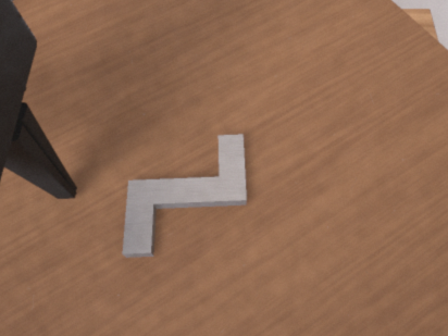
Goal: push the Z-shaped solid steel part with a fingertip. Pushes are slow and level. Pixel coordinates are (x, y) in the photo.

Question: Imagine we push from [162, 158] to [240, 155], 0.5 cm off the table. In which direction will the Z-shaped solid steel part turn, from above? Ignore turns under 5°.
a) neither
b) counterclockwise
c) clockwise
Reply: c
